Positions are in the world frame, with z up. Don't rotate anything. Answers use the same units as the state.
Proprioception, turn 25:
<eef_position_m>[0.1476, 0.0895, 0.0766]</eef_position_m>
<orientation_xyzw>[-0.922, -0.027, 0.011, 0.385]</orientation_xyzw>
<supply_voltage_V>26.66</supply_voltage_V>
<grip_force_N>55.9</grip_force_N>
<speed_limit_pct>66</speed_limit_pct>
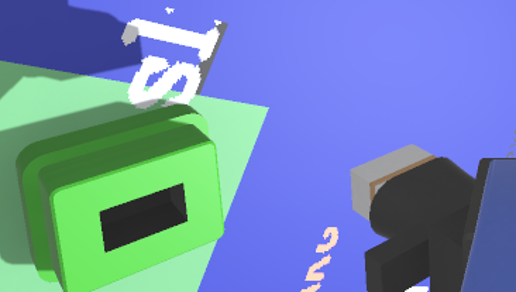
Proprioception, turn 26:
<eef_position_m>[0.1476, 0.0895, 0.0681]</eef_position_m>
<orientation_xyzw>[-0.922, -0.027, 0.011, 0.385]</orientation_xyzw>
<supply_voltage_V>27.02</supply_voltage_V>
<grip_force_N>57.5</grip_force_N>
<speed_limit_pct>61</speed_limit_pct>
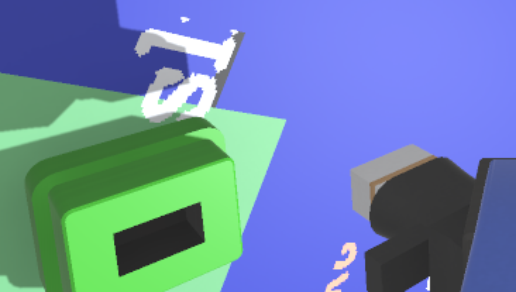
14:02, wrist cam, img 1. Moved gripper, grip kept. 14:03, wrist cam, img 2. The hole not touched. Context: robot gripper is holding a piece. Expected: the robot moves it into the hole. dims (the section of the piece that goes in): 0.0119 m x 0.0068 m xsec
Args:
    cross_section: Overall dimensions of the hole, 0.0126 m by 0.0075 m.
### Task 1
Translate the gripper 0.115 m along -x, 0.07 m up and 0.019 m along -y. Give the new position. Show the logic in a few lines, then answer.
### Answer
Now at [0.1476, 0.0895, 0.0681]
Move by [-0.1150, -0.0190, 0.0700]
x: 0.1476 - 0.1150 = 0.0326
y: 0.0895 - 0.0190 = 0.0705
z: 0.0681 + 0.0700 = 0.1381
Final answer: [0.0326, 0.0705, 0.1381]

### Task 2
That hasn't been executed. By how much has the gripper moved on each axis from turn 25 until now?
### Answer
[0.0000, 0.0000, -0.0085]

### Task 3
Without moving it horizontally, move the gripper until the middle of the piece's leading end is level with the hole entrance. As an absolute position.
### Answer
[0.1476, 0.0895, 0.0466]
